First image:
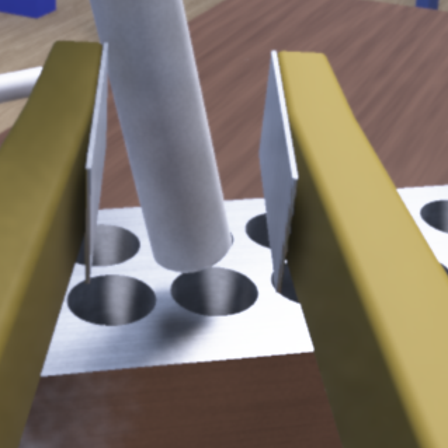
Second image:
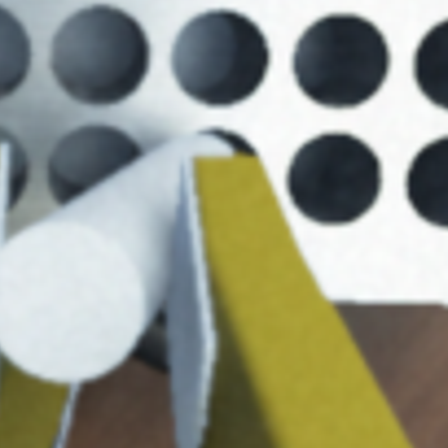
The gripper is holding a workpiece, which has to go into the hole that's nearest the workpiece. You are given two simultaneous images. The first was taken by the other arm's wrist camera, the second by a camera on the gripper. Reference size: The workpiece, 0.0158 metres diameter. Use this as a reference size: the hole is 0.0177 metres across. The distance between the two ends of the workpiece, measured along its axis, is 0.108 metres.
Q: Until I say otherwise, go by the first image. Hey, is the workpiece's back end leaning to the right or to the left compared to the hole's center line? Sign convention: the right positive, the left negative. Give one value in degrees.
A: -12

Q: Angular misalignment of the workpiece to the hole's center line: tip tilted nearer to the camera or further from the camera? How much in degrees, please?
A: 2 deg further

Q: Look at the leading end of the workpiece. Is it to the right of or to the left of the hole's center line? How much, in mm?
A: 4.5 mm left

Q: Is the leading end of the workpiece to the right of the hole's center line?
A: no
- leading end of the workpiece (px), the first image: (193, 251)
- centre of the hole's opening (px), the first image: (214, 290)
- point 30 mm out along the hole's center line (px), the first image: (219, 155)
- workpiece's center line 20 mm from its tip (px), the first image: (173, 163)
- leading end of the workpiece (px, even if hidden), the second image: (195, 179)
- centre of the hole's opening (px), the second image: (215, 176)
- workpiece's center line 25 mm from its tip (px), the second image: (175, 197)
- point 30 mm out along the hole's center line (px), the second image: (237, 201)
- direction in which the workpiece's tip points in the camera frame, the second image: [0.23, -0.13, 0.96]
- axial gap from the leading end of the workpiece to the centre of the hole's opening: 9.2 mm
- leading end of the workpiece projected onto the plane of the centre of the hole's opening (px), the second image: (190, 172)
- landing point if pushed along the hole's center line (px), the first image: (191, 290)
